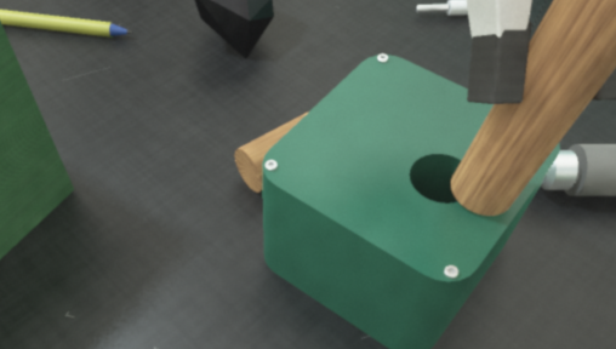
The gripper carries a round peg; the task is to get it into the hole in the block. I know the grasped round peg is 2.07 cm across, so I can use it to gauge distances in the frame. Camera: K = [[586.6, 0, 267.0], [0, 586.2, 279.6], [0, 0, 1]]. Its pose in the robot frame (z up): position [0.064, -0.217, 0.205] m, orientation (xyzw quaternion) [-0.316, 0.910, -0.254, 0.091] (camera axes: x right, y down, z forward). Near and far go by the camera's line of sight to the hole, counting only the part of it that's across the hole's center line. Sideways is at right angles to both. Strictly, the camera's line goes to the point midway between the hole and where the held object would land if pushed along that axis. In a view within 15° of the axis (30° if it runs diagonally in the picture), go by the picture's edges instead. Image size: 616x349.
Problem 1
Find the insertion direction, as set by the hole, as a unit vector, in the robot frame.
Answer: [0.00, 0.00, -1.00]
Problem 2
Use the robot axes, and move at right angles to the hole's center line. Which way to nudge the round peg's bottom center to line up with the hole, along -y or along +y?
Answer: +y
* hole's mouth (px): (442, 177)
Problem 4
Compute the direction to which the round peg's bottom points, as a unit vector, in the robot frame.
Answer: [0.10, 0.04, -0.99]
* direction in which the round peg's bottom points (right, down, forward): [-0.10, 0.49, 0.86]
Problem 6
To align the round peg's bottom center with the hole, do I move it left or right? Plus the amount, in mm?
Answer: left, 13.3 mm
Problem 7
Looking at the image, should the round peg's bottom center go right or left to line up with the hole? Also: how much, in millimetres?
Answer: left, 13.3 mm
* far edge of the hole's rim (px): (451, 156)
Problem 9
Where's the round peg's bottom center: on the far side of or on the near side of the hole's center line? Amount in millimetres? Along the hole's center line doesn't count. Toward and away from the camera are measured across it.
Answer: near side, 0.4 mm
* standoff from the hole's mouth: 1.2 mm
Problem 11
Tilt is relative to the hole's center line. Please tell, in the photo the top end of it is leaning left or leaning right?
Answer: right
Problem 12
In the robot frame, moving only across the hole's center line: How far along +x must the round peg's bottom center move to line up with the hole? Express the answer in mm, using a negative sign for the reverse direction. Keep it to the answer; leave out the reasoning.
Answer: 13.0
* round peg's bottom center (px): (482, 189)
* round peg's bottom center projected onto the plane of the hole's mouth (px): (480, 192)
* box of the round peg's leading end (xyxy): [451, 165, 513, 215]
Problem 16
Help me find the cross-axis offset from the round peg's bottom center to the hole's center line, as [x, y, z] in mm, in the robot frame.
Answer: [13.0, 2.4, 0.0]
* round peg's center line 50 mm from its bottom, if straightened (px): (542, 61)
